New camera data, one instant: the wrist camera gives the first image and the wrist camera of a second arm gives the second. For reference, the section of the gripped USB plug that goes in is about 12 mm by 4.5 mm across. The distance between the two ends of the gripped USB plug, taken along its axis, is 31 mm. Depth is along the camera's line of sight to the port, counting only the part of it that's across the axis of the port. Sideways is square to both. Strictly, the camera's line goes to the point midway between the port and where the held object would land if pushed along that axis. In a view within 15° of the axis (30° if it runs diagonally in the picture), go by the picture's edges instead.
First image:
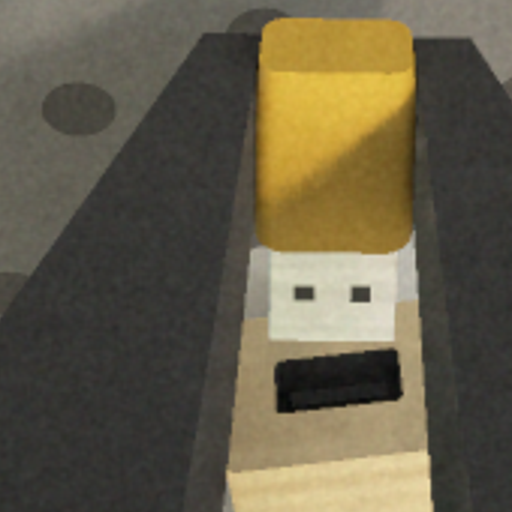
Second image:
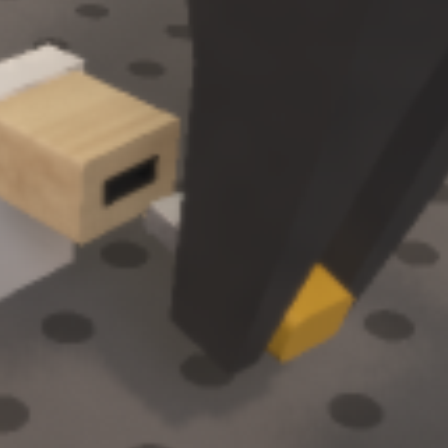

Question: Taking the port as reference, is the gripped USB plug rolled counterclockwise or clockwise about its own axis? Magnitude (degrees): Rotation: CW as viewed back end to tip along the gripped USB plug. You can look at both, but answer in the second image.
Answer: clockwise, 4 degrees
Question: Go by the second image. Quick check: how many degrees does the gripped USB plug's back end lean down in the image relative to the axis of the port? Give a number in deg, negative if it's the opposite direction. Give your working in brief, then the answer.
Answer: Tip at (173, 203)
30 mm back along its center line: (313, 325)
If it were straight, that would be at (335, 286)
The difference has a component of 45.2 px down in the image
At about 7.11 px/mm, that's 45.2 / 7.11 = 6.4 mm
Its back end leans asin(6.4 / 30) = 12° that way, so its tip points up in the image
Final answer: 12
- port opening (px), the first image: (337, 380)
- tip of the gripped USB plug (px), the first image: (331, 323)
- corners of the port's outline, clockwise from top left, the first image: (274, 361), (397, 347), (403, 399), (275, 414)
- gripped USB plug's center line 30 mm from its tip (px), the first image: (336, 52)
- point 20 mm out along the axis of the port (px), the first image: (322, 247)
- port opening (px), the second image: (130, 180)
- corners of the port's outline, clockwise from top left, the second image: (103, 180), (158, 153), (156, 181), (101, 209)
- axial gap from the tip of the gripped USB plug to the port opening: 8.9 mm
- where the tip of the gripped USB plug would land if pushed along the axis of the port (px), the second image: (130, 181)
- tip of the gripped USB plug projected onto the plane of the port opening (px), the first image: (338, 380)
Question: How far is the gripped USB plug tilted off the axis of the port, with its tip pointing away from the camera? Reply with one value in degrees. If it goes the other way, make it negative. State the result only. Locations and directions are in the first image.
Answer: -11
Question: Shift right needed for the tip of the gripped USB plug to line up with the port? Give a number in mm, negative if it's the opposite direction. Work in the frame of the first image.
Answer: -0.1
